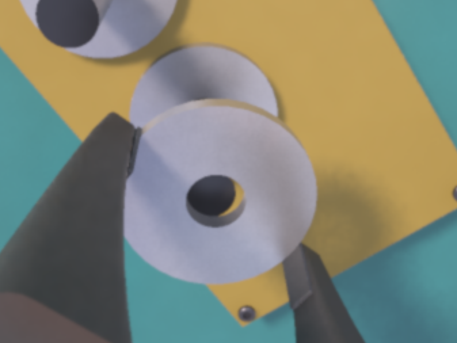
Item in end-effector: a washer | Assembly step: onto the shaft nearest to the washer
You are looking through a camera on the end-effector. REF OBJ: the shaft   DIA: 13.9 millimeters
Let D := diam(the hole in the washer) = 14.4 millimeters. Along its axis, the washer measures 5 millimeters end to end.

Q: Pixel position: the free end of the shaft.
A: (208, 194)

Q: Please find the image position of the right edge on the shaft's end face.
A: (235, 192)

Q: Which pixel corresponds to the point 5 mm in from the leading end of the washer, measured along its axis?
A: (215, 201)

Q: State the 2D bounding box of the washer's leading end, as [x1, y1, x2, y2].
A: [116, 98, 312, 271]

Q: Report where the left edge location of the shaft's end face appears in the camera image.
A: (181, 196)

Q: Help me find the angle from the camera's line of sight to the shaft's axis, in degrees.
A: 28°

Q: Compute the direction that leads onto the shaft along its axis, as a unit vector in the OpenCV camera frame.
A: [-0.02, -0.45, 0.89]

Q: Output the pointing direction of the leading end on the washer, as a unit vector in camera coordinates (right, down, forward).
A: [-0.02, -0.45, 0.89]

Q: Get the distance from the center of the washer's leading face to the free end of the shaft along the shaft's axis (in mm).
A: 4.2 mm

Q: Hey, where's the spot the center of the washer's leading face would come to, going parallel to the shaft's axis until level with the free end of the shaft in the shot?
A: (214, 183)

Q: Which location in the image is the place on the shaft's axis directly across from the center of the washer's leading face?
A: (208, 202)

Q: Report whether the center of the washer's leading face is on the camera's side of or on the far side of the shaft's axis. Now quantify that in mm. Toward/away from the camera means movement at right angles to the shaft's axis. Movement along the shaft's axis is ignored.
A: camera's side, 3.0 mm

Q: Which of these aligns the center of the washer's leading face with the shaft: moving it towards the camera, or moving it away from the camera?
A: away

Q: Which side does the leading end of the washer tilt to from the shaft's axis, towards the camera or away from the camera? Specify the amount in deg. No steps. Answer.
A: 0°

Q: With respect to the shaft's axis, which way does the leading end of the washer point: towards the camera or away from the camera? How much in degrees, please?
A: 0°

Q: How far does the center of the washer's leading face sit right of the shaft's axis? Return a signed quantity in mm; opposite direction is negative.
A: 1.7

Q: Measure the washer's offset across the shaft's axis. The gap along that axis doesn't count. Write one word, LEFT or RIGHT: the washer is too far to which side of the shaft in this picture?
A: RIGHT
